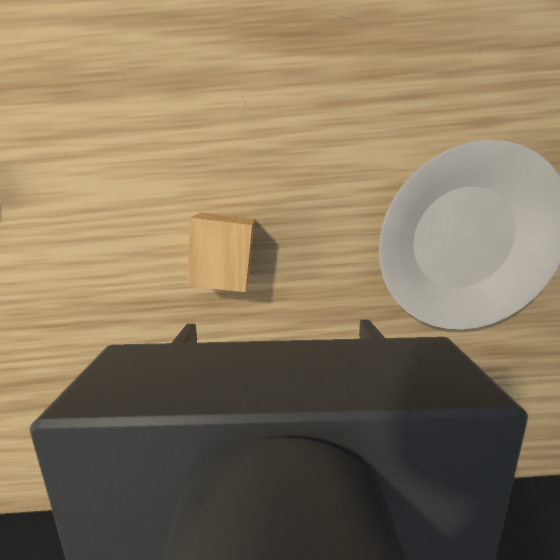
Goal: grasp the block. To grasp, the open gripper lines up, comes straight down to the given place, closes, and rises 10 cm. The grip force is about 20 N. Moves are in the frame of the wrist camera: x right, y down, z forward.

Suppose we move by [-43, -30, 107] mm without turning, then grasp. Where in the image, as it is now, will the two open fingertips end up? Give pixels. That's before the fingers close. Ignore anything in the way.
[176, 277] and [279, 275]

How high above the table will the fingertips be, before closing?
10 mm

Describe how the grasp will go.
It's held firmly, and lifts cleanly.

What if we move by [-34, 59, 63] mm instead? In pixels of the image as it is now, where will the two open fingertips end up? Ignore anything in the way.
[170, 400] and [292, 397]

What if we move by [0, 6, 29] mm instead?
[207, 335] and [348, 331]

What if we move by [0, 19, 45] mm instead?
[212, 350] and [344, 347]

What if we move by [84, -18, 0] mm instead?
[351, 299] and [513, 295]
